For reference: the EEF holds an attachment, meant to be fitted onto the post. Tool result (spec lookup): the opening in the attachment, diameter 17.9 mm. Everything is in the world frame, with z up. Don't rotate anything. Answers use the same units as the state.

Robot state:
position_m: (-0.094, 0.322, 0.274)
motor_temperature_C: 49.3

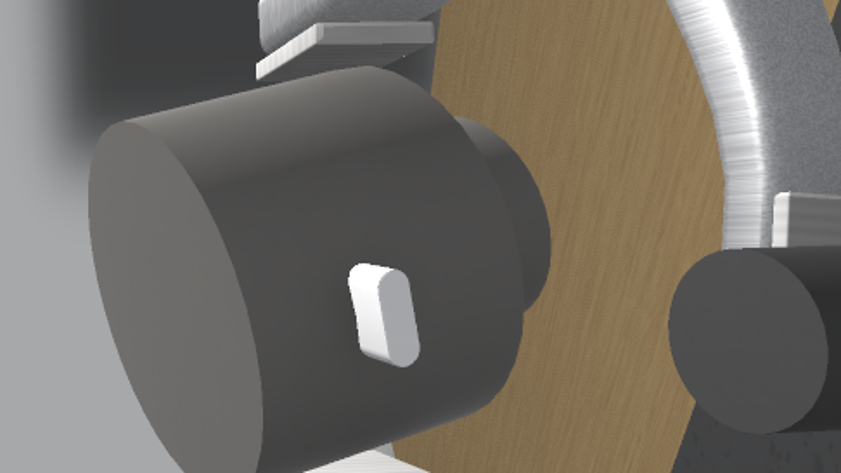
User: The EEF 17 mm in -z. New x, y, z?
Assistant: (-0.094, 0.322, 0.257)

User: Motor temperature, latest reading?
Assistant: 49.3 C
